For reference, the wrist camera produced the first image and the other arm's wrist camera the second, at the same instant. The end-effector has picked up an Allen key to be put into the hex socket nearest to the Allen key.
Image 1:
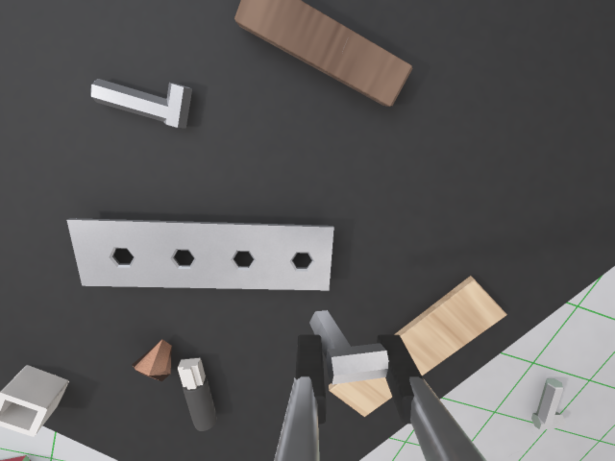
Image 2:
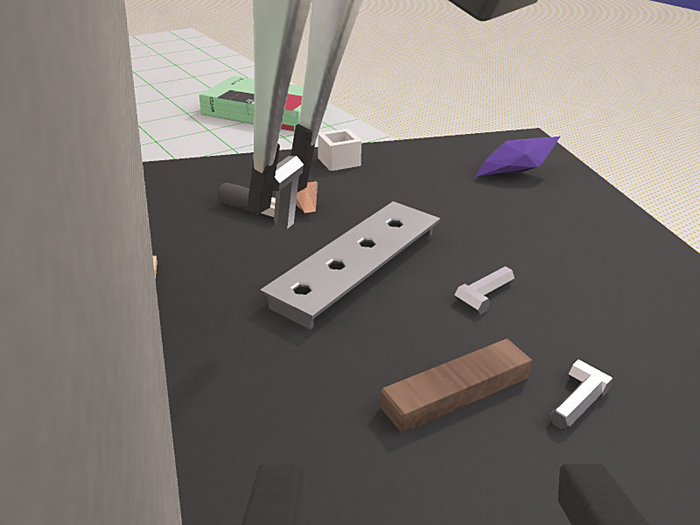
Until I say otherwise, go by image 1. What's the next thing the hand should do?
Tilt the Allen key's rear end 9 degrees left and 14 degrees to the far side, pivoting on its tip. Twist it 3 degrees clockwise, as seen from its rear end. Move the Allen key 6 mm left and 6 mm to the near side. Then slide it straight in.

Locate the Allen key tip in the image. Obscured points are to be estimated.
[321, 320]

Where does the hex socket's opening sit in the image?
[302, 261]

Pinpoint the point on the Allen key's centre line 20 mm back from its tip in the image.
[333, 343]

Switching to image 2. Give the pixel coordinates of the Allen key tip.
[283, 222]

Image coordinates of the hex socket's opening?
[302, 288]

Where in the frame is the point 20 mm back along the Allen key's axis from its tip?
[286, 192]

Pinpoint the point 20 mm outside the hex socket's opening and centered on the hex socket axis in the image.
[301, 256]

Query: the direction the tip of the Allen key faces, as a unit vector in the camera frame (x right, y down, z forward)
[-0.14, 0.66, 0.74]

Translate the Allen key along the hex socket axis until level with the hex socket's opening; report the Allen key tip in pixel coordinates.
[286, 290]

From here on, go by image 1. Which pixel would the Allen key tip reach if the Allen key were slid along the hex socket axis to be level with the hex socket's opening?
[315, 270]
